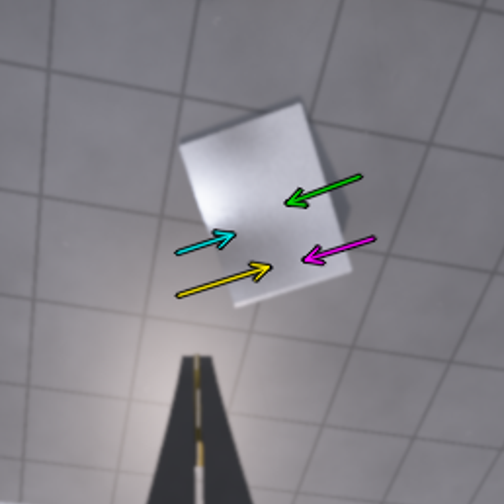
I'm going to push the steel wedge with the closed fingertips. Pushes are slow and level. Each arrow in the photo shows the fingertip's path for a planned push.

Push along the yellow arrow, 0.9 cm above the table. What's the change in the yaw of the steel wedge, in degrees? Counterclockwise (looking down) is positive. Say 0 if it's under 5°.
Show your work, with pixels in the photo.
The push goes from (178, 295) to (268, 267).
In the photo, it goes mostly right.
The center of mass is at (271, 224).
The push's line passes below the center of mass.
Pushing right, below the center of mass, turns it counterclockwise.
Answer: 23
